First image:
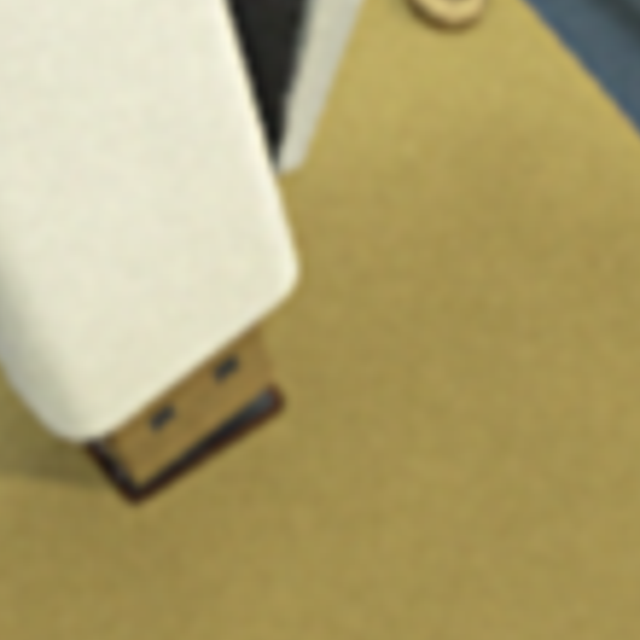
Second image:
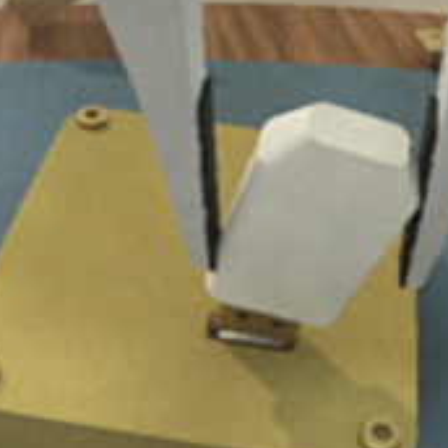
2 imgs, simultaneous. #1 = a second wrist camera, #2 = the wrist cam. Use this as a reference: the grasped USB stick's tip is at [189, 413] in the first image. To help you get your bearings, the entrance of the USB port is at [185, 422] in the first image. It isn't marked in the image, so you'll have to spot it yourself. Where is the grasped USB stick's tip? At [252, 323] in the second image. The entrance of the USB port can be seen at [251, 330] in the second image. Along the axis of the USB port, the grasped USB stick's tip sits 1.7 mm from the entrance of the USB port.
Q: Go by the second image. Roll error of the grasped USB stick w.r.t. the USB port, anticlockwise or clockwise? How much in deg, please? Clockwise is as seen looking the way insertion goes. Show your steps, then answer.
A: Across its leading end, its midline runs from [214, 313] to [290, 332]
Matched to the USB port, that would run from [214, 312] to [290, 333]
So it's rolled about 1° anticlockwise
So: anticlockwise, 1 deg

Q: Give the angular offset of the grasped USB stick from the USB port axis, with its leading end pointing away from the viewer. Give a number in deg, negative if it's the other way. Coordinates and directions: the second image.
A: 17
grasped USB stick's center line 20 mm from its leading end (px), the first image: [125, 250]
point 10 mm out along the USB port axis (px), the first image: [204, 364]
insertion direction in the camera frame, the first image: [-0.03, 0.29, 0.96]
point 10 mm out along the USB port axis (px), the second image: [259, 283]
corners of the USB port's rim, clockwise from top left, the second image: [214, 313], [292, 326], [290, 348], [210, 335]
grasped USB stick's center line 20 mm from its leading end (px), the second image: [288, 258]
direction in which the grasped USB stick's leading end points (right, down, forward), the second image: [-0.26, 0.34, 0.91]
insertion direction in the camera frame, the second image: [-0.13, 0.62, 0.77]
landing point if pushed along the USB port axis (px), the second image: [251, 330]
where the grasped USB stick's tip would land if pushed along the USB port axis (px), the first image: [186, 422]
